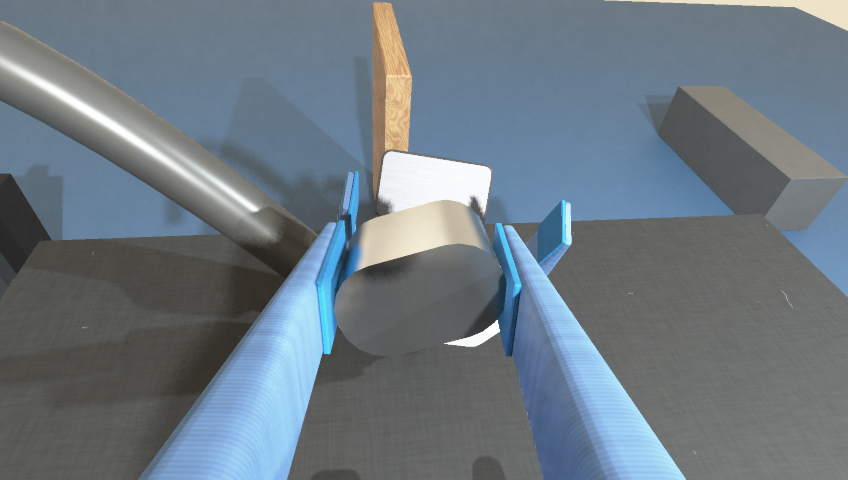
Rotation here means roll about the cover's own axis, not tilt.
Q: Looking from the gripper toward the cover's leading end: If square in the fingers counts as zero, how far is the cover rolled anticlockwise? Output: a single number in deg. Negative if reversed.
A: 17
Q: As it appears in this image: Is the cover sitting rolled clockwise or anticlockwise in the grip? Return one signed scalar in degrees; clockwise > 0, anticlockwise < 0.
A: -17
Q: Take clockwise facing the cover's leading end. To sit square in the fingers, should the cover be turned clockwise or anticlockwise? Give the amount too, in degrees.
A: 17° anticlockwise
